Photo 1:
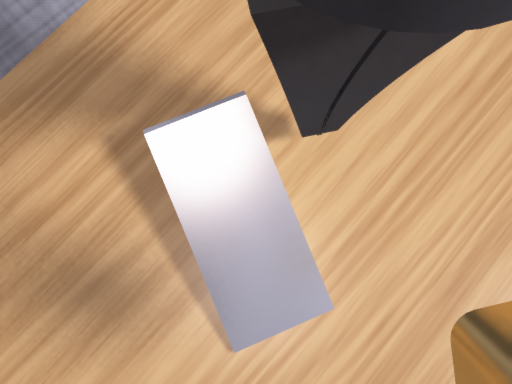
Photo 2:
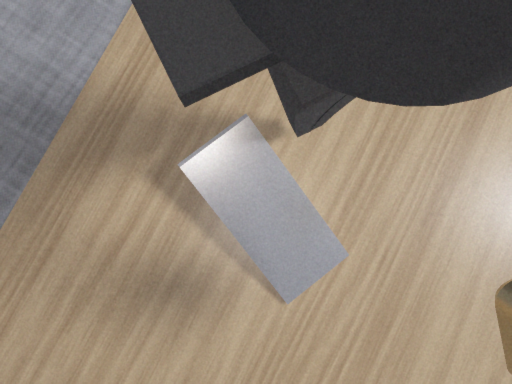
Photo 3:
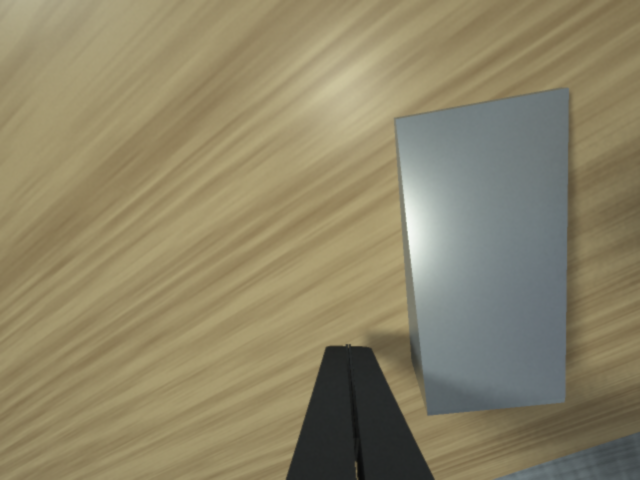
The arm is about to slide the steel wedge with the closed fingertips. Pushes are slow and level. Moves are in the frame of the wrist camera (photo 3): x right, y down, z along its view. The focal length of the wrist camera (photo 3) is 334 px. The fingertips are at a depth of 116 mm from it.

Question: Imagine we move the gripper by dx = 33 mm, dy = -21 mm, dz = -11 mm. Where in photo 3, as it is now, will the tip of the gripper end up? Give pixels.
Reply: (456, 299)

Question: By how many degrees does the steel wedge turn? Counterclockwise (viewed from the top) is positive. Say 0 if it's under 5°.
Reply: -9
